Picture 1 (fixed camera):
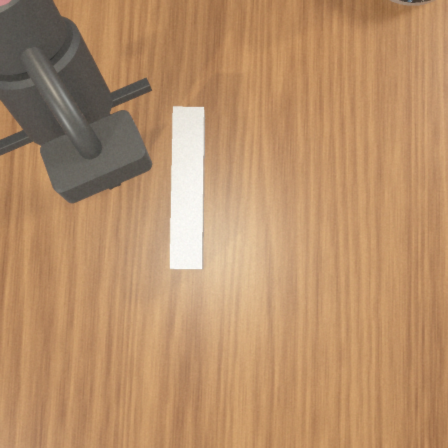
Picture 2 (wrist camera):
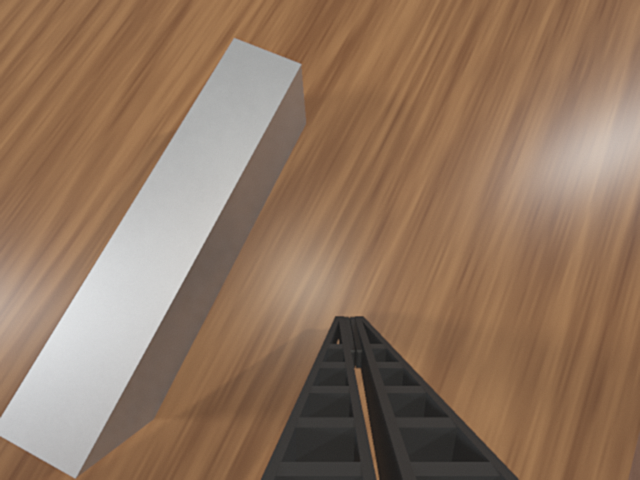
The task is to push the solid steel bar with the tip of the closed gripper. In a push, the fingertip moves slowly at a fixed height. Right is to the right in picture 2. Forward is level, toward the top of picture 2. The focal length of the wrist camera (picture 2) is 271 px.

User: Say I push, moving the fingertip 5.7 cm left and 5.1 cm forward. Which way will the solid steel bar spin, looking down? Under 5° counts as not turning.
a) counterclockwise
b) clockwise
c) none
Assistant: a

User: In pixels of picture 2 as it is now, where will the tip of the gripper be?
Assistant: [198, 185]
